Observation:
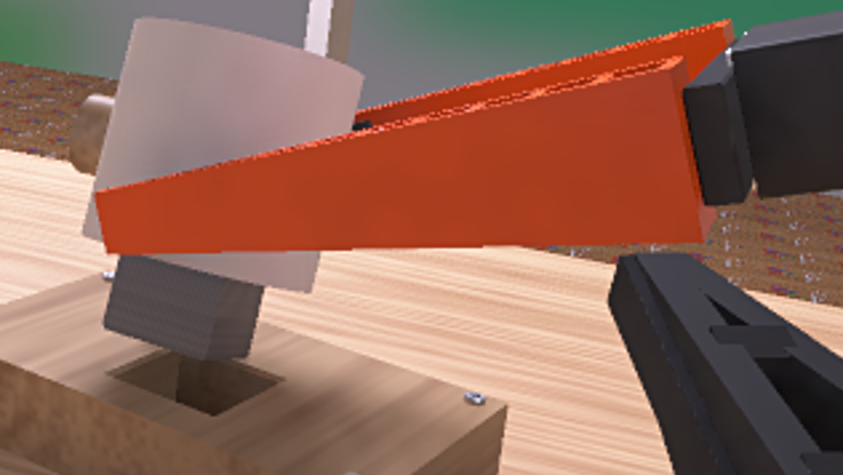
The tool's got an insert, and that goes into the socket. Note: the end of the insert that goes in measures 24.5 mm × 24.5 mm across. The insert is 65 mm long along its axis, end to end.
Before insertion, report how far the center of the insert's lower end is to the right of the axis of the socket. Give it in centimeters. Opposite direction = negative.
-0.5

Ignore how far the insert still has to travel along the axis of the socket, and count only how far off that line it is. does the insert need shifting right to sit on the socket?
yes

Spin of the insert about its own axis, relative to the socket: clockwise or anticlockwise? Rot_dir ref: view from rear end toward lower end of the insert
anticlockwise

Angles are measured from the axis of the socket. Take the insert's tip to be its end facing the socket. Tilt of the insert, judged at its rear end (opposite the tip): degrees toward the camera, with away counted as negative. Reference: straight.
-14.6°

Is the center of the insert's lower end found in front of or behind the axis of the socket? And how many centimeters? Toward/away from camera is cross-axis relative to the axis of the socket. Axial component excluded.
behind, 0.3 cm

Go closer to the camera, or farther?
Closer.

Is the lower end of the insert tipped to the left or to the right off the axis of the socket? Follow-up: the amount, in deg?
left, 8.2°

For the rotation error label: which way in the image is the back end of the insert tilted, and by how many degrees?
Right, 8.2°
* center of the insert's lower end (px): [175, 344]
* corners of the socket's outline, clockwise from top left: [109, 373], [181, 343], [281, 378], [213, 413]
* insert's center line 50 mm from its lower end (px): [231, 118]
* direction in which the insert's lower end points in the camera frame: [-0.25, 0.97, -0.05]
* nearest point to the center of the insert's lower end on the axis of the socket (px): [198, 351]
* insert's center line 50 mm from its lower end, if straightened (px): [198, 117]
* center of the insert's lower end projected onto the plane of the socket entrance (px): [173, 368]
